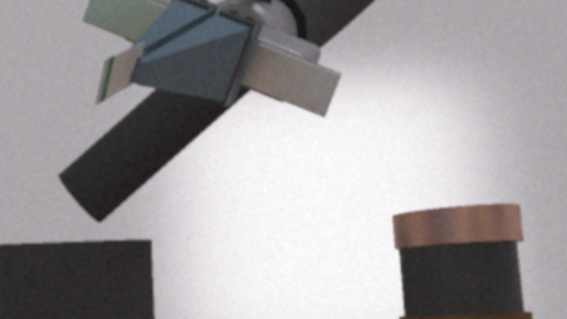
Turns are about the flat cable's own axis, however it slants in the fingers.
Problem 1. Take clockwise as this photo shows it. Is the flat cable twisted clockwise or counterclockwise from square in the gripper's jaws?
Counterclockwise
